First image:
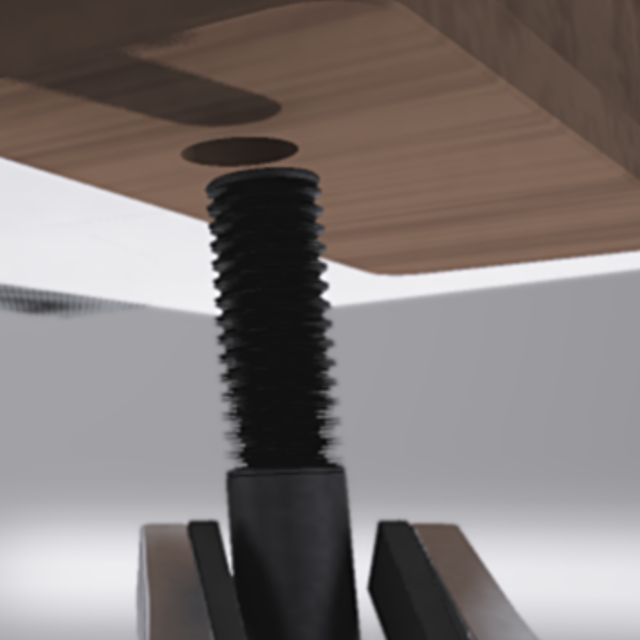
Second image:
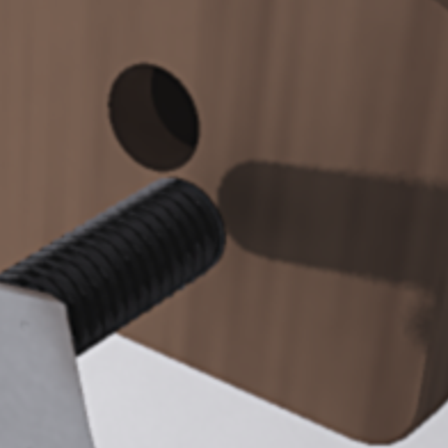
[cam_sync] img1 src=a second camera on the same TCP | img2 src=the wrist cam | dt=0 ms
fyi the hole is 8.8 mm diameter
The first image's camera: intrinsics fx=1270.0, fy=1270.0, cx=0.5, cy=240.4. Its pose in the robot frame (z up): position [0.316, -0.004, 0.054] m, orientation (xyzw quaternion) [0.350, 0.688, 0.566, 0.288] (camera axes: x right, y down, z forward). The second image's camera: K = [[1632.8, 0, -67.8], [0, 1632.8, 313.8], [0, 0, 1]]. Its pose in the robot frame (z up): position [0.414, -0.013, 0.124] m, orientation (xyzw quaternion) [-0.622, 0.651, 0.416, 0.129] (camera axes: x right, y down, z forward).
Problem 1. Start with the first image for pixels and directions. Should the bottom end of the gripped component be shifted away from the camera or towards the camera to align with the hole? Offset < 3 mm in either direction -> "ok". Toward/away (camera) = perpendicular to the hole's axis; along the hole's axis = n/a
Away
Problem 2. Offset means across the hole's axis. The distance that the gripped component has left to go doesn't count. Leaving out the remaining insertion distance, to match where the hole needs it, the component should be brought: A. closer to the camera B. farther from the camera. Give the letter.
B
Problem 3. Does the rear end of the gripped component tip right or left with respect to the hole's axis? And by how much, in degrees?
2.1° right
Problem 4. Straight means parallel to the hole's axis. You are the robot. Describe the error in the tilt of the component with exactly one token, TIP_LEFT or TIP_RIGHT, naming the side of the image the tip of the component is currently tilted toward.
TIP_LEFT
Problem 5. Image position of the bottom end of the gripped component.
(262, 180)
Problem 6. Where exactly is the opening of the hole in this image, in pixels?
(239, 152)
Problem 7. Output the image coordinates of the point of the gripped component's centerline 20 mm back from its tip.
(285, 477)
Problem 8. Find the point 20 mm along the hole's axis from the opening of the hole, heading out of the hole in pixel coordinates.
(249, 419)
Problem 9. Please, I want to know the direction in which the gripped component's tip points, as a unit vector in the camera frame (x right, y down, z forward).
[-0.03, -0.98, 0.21]
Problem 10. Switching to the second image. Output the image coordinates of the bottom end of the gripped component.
(185, 224)
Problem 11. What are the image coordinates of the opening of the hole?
(153, 118)
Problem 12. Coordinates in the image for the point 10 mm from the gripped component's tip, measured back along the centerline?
(100, 276)
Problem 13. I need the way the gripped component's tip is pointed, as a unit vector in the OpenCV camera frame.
[0.69, -0.41, 0.60]
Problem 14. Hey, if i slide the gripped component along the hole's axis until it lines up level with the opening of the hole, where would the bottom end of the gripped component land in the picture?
(218, 204)
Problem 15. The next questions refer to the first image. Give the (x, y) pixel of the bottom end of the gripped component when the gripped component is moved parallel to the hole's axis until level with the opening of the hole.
(259, 120)
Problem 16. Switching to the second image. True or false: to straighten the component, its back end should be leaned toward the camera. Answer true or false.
true
